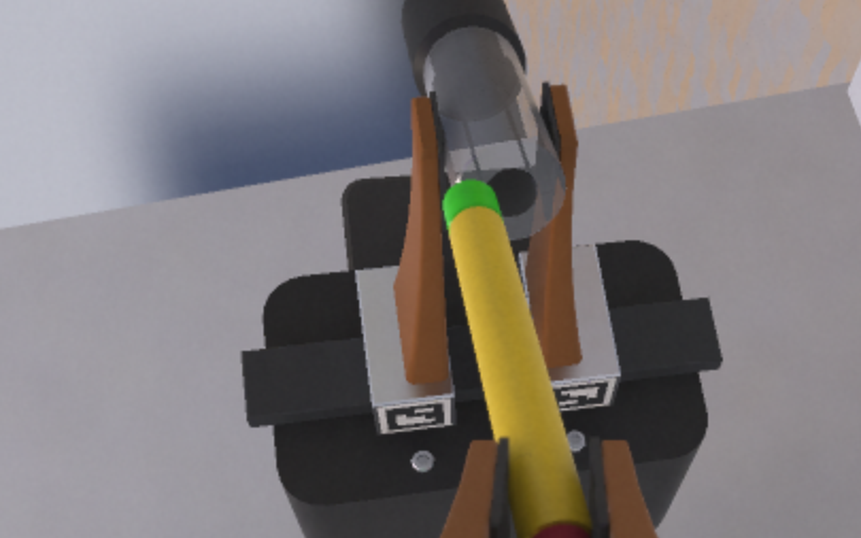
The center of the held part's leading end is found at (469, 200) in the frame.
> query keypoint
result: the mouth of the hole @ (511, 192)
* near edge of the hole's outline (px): (504, 169)
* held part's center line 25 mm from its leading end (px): (493, 293)
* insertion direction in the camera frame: [-0.21, -0.64, 0.74]
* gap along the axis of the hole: 7.8 mm
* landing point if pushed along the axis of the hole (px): (462, 174)
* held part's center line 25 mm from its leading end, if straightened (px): (495, 297)
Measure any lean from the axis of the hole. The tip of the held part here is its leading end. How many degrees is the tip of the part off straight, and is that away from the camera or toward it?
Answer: 1.7°, away from the camera
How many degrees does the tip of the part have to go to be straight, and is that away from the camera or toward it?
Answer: 1.7°, toward the camera
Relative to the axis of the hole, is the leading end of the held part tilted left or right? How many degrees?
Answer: 0.4° right
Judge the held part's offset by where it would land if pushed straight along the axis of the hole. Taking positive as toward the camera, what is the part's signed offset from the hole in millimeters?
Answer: +5.3 mm
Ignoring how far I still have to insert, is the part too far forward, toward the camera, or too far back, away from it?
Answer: It's too far forward.
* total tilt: 1.8°
